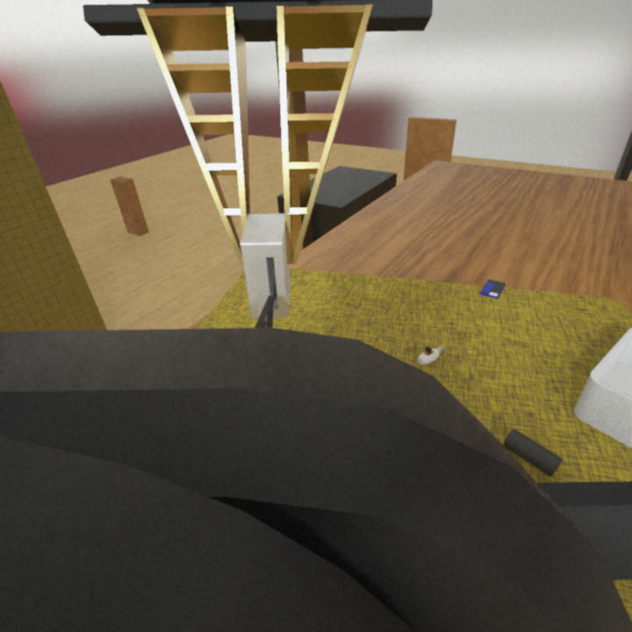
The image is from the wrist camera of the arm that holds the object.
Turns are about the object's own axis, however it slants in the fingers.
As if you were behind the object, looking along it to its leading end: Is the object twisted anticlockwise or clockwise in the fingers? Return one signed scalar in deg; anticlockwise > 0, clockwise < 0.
-24
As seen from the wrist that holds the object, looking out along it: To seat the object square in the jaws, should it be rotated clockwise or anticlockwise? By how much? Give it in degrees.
anticlockwise, 24°
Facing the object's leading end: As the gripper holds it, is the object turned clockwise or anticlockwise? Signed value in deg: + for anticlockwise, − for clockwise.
24
